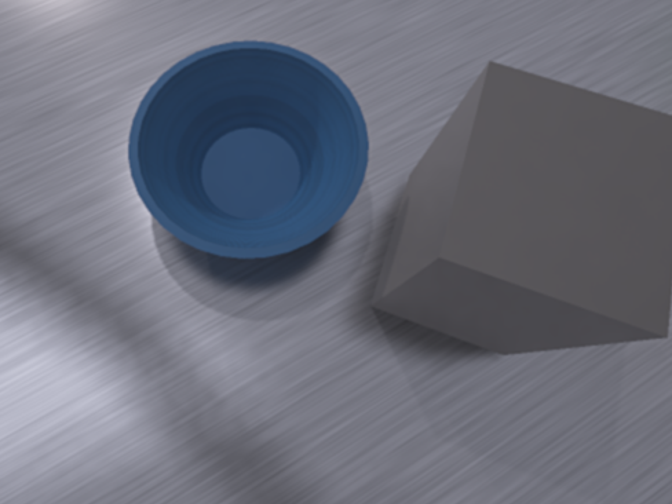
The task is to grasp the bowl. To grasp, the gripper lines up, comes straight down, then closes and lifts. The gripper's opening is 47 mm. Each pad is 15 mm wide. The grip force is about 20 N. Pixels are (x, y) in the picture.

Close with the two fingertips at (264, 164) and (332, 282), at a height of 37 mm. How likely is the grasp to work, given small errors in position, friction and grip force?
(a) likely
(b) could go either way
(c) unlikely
c
